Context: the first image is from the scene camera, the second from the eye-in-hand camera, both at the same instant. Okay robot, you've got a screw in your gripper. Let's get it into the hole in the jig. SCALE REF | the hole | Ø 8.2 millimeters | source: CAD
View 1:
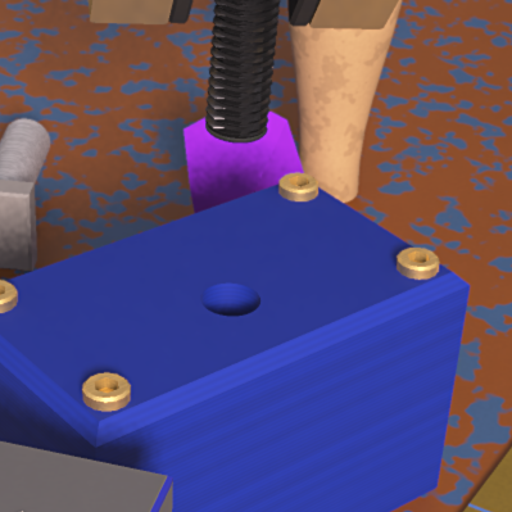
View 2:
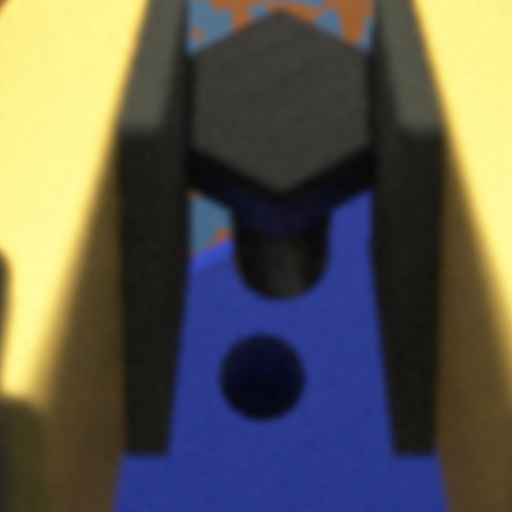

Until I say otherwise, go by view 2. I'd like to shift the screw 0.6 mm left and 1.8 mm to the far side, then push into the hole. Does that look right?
No. That move goes the wrong way. Swing the screw's back end 2 degrees right, pivoting on its tip. Shift the screw 0.6 mm left and 1.8 mm to the near side. Then slide it straight in.
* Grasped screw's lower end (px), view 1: x=235, y=129
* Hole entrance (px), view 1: x=230, y=299
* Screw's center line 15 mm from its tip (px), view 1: x=246, y=14
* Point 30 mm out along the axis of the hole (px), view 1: x=241, y=95
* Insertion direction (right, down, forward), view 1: [-0.05, 0.77, 0.63]
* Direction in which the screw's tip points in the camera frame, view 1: [-0.09, 0.78, 0.62]
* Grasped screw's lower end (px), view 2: x=280, y=255
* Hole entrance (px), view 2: x=262, y=377
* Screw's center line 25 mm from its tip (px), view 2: x=280, y=116
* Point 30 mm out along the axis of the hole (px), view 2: x=272, y=259
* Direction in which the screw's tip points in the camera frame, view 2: [0.00, 0.53, 0.85]
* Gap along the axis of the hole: 26.3 mm
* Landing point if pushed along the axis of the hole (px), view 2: x=270, y=358
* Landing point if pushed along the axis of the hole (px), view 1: x=227, y=306
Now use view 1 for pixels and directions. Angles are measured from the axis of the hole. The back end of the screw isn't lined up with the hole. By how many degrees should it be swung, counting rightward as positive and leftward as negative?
-2°
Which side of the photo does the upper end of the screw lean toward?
The right.
